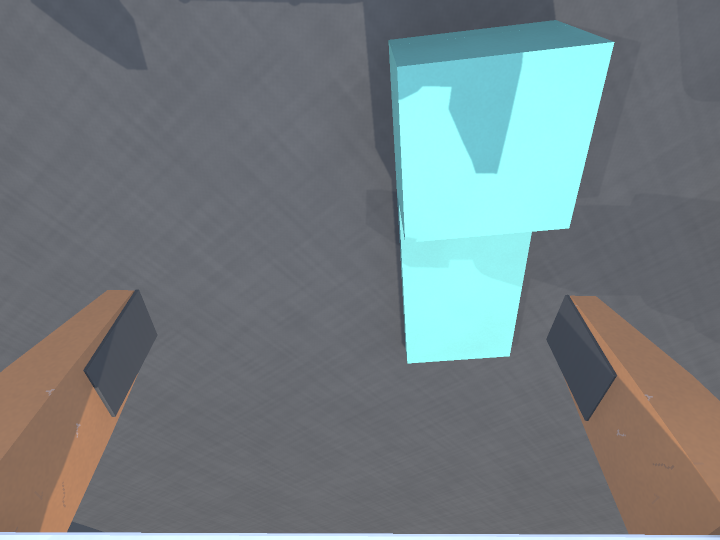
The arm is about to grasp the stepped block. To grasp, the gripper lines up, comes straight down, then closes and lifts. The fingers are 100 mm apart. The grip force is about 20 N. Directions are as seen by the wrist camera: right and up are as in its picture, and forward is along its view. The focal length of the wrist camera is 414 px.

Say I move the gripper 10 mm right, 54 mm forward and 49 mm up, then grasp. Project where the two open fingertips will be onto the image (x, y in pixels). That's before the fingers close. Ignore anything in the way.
(248, 166) and (514, 170)

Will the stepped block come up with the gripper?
No.
